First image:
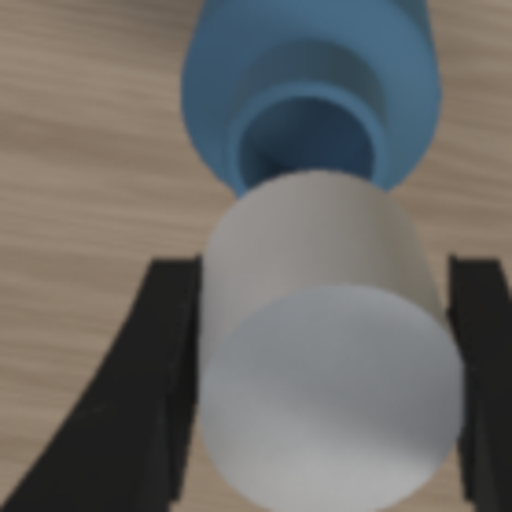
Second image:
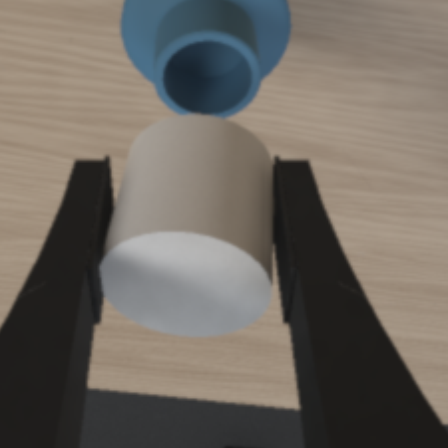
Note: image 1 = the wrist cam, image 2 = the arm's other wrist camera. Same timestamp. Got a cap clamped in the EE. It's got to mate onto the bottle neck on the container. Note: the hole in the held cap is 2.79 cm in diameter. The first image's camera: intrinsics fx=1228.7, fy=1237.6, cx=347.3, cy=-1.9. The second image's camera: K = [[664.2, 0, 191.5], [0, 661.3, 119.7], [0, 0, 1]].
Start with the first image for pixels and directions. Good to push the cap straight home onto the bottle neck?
No. Swing the cap's tail end 6 degrees to the left and 3 degrees further from the camera, pivoting on its leading end. Shift the cap 2 mm to the left. Then slide it straight on.
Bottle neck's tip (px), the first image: (306, 159)
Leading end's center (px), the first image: (313, 273)
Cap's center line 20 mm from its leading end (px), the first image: (326, 356)
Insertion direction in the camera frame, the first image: [0.00, -0.33, 0.94]
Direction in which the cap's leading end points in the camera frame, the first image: [-0.10, -0.28, 0.95]
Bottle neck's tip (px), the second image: (207, 79)
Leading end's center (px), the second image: (200, 169)
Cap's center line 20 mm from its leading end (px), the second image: (190, 243)
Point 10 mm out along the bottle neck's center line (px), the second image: (208, 102)
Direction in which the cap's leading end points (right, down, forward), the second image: [0.10, -0.65, 0.76]
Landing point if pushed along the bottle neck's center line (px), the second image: (198, 78)
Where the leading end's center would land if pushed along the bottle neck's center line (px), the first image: (319, 160)
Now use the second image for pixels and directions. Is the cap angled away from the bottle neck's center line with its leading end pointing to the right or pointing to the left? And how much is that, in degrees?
6 degrees right
